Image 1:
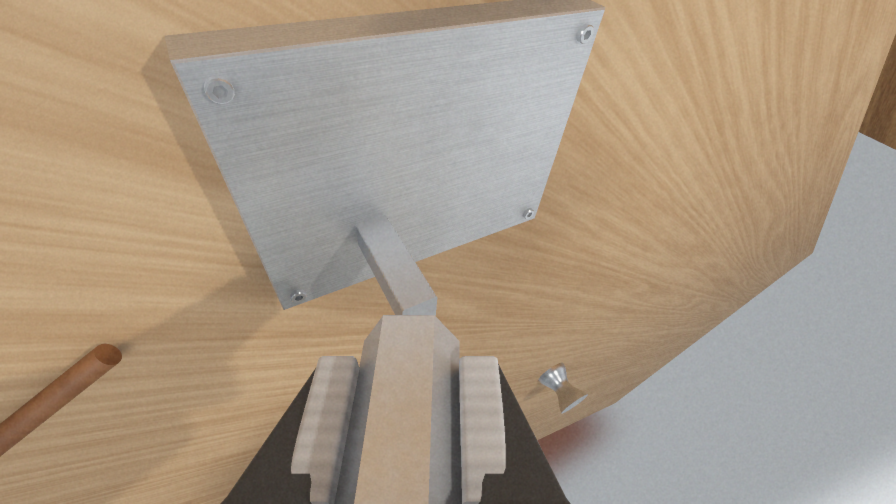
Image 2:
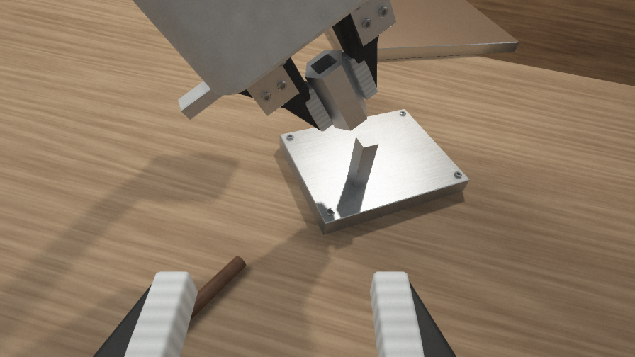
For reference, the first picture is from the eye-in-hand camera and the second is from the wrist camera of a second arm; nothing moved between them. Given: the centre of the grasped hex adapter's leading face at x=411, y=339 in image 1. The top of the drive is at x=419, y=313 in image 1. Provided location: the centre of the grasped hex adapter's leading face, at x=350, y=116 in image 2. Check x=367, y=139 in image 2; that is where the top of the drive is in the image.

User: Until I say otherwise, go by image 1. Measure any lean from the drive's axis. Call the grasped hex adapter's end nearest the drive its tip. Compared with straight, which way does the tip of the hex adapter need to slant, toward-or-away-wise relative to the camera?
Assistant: Toward the camera

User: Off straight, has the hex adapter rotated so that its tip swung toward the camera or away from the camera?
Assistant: Away from the camera

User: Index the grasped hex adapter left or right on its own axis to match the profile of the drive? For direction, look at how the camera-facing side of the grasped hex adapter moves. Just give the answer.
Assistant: Right

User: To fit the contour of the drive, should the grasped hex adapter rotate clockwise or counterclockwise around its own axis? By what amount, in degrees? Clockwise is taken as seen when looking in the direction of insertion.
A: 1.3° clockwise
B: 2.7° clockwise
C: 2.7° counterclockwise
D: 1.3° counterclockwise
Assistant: B

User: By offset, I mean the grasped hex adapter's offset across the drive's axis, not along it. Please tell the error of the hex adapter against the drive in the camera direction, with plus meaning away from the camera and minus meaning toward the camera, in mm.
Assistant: -10.6 mm
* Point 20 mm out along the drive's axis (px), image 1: x=459, y=382
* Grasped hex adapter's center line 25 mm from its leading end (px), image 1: x=401, y=467
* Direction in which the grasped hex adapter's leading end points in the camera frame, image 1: [0.00, -0.68, 0.73]
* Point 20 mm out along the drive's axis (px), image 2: x=375, y=109
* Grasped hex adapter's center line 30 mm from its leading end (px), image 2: x=328, y=73
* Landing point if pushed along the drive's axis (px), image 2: x=348, y=131
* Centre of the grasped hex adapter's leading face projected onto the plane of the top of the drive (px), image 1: x=392, y=304

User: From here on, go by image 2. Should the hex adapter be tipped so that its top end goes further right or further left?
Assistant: right

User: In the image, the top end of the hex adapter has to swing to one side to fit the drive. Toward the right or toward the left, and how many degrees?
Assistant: Toward the right, 27.3°
